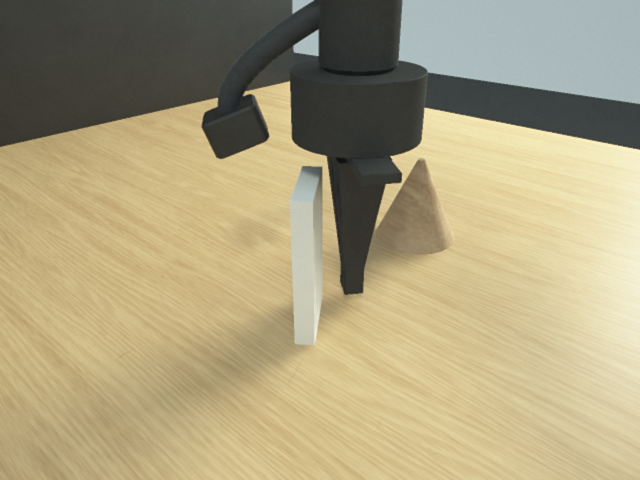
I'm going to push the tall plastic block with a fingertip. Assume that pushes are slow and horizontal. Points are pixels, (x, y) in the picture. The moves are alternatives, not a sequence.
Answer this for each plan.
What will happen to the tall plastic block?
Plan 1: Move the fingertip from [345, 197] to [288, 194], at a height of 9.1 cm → It starts to tip over.
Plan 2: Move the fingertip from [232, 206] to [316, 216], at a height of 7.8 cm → It starts to tip over.
